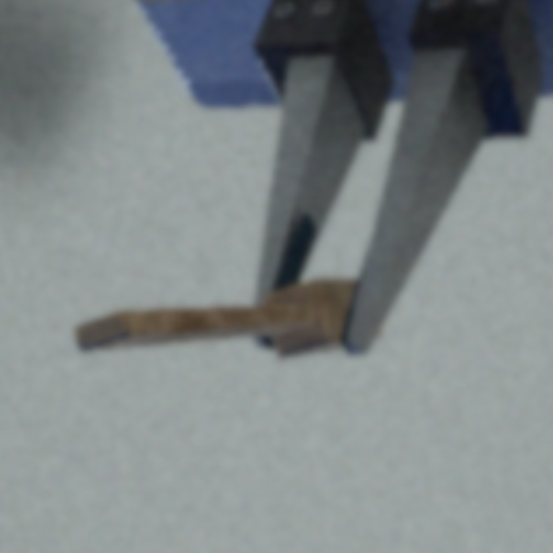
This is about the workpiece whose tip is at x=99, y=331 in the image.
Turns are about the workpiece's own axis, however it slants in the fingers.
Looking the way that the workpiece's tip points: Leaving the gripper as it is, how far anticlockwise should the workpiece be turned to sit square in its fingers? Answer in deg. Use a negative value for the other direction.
19
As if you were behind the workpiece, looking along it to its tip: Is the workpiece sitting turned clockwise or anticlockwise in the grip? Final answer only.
Clockwise
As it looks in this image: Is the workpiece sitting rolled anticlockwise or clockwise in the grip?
Anticlockwise
